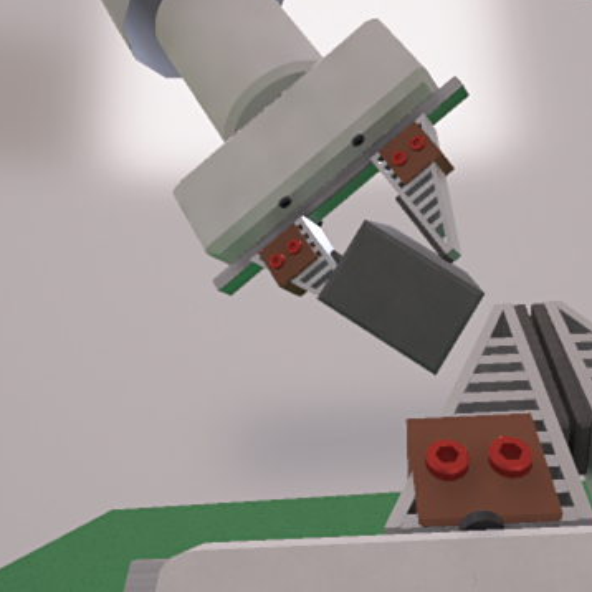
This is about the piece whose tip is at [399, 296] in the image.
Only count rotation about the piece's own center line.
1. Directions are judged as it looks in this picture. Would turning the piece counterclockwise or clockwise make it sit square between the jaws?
Clockwise
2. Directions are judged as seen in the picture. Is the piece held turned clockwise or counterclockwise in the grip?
Counterclockwise
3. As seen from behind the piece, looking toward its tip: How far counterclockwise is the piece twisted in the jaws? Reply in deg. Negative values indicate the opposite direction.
-19
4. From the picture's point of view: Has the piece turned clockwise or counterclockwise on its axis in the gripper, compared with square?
Counterclockwise
